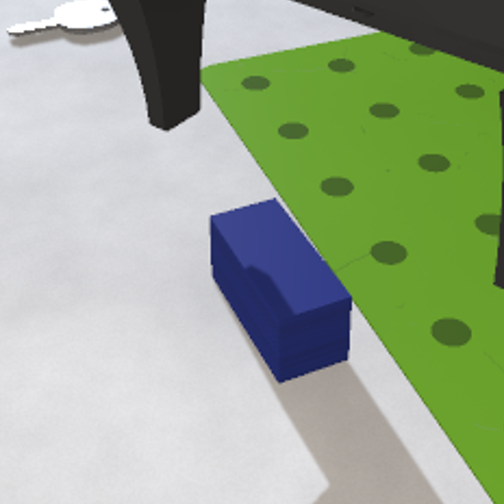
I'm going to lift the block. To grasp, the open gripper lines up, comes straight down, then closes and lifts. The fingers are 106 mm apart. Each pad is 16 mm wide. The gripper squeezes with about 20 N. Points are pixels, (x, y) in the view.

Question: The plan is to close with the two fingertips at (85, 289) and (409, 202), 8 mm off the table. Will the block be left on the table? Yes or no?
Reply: No
